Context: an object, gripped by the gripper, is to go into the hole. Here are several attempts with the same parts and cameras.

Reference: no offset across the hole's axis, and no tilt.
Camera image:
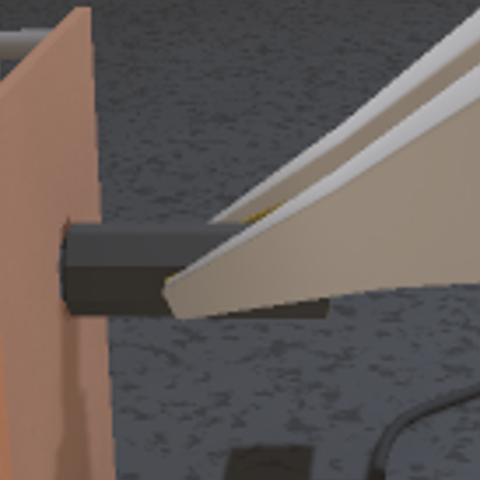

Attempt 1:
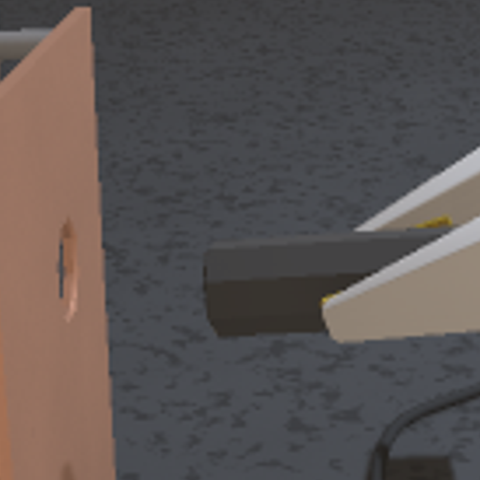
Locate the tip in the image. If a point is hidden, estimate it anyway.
(213, 289)

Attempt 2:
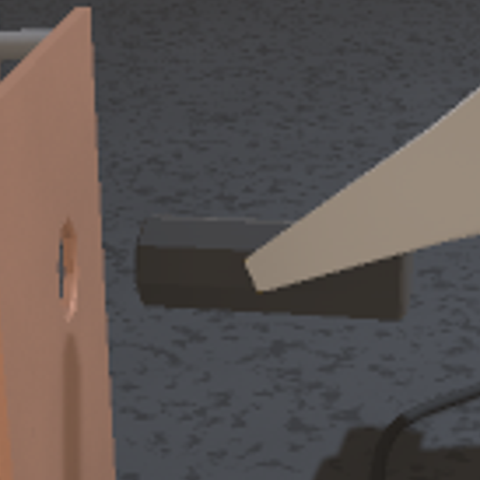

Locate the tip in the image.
(147, 260)

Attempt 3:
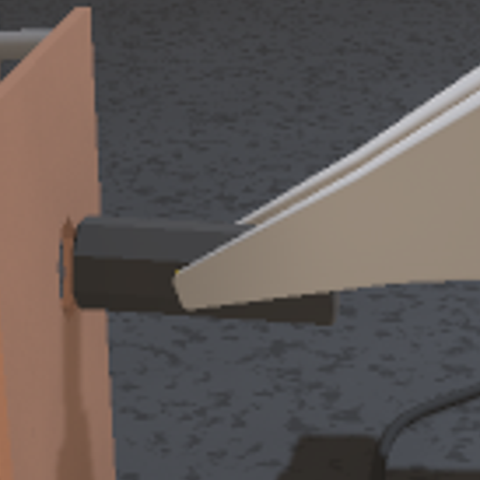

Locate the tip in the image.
(80, 261)

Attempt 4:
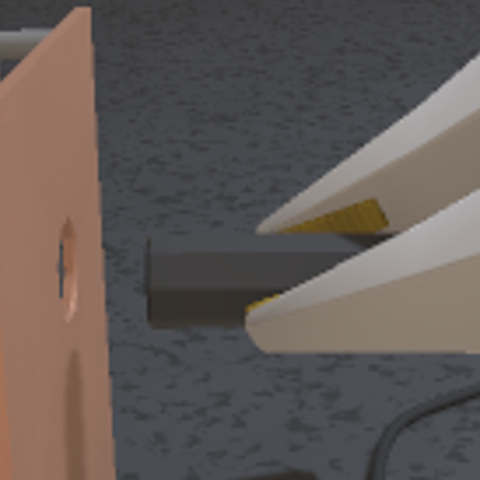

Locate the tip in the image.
(147, 281)

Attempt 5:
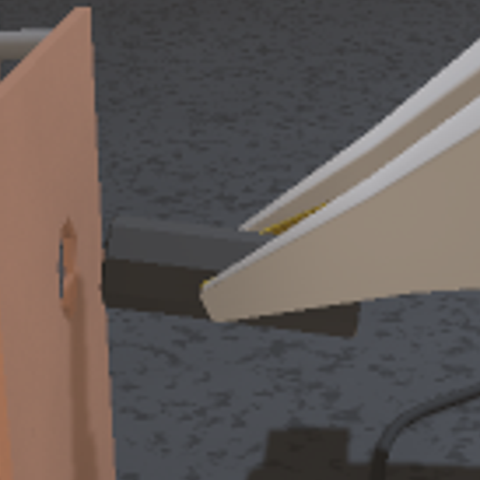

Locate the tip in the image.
(108, 260)

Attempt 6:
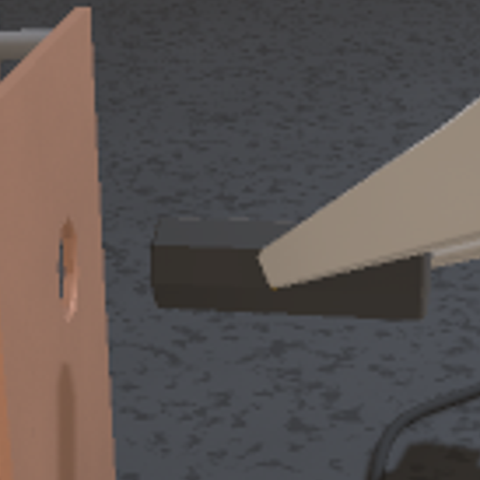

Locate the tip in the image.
(161, 262)

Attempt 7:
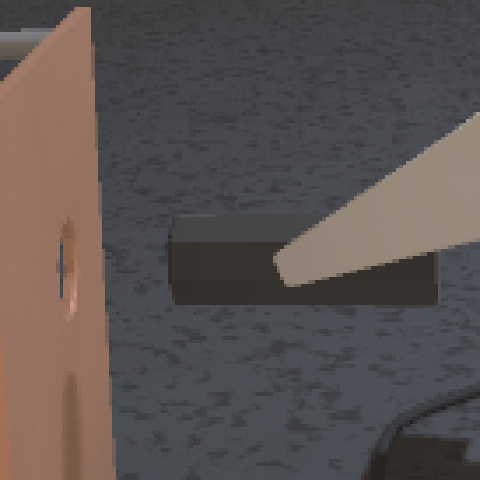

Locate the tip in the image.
(176, 258)
